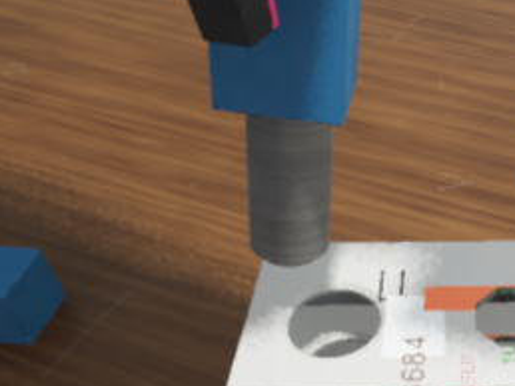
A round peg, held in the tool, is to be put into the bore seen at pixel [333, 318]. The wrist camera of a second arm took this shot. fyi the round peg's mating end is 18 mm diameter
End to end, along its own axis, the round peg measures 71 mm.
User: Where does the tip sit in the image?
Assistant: [289, 250]
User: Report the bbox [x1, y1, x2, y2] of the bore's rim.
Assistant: [286, 285, 380, 354]
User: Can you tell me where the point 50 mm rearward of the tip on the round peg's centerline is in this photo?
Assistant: [290, 41]
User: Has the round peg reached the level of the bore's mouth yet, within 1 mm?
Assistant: no
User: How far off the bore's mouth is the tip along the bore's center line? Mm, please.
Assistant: 11.7 mm
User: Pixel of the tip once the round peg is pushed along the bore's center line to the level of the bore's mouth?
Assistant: [298, 285]
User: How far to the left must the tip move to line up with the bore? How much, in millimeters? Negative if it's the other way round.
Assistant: -6.3
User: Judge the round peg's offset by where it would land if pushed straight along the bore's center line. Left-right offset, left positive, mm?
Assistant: 6.3 mm
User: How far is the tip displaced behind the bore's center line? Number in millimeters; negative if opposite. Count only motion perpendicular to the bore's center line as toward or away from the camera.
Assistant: 13.9
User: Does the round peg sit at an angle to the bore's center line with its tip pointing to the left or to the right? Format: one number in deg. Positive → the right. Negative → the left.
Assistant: -11
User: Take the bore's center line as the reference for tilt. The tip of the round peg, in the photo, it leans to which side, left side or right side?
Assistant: left
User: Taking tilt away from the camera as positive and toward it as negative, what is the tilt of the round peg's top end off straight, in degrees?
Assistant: +8°
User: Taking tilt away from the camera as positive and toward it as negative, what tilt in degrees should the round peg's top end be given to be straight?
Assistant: -8°
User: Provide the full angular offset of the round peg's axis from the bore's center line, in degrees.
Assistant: 13 degrees
